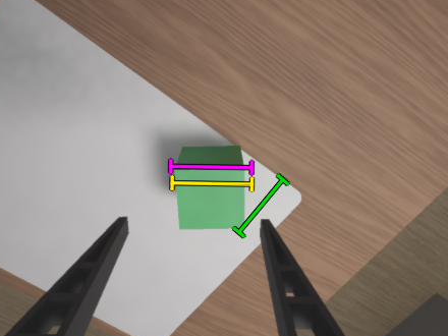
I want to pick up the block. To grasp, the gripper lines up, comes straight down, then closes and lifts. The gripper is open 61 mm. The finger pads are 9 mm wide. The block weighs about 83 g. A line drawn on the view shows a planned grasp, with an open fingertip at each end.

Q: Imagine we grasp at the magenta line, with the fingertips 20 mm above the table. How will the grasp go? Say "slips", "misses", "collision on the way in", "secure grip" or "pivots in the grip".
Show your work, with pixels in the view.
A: Open fingertips: (170, 166) and (251, 167)
Way in: clear.
The fingers overlap it by 22 mm from their tips.
Width at the pads: 47 mm
Once gripped, the pads press on it head-on.
Weight: about 83 g
Center of mass: (211, 185), 15 mm horizontally from the middle of where it's gripped
The pads can hold that.
Answer: secure grip
